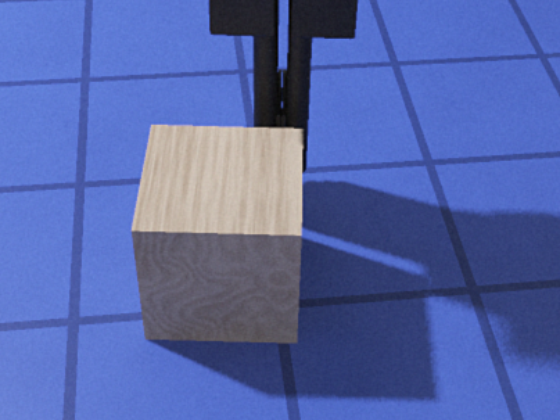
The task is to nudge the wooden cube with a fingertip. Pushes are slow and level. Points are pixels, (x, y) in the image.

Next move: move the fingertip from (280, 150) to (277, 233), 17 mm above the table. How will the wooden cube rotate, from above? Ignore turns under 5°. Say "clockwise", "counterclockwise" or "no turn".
clockwise
